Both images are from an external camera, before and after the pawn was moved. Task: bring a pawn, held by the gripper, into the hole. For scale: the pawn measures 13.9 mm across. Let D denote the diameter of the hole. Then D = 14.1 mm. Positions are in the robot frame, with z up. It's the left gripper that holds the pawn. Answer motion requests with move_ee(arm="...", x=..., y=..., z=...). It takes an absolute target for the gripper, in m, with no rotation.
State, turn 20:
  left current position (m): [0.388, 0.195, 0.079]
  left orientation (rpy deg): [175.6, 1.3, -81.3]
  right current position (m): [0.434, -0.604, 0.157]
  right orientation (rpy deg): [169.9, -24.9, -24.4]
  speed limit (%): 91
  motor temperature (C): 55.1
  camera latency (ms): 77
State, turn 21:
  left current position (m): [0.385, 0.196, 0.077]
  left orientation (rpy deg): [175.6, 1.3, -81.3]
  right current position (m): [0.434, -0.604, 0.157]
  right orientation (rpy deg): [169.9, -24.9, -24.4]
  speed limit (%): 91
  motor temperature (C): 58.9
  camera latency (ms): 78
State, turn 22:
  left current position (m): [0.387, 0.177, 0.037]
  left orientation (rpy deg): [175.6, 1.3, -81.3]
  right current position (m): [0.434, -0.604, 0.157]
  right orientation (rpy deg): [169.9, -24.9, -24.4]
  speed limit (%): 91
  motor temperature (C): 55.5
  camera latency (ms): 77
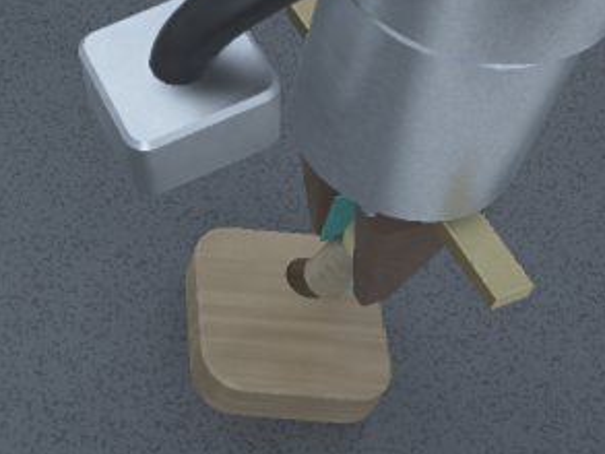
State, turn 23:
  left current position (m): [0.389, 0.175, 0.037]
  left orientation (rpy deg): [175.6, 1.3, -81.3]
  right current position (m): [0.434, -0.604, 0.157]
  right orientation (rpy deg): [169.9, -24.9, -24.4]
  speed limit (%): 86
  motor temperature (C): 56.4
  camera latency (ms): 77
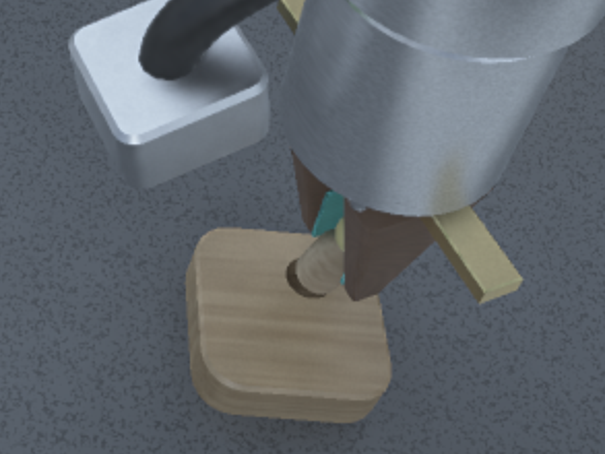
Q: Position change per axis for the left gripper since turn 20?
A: [0.001, -0.020, -0.042]
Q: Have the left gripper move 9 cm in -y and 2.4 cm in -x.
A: move_ee(arm="left", x=0.365, y=0.085, z=0.037)
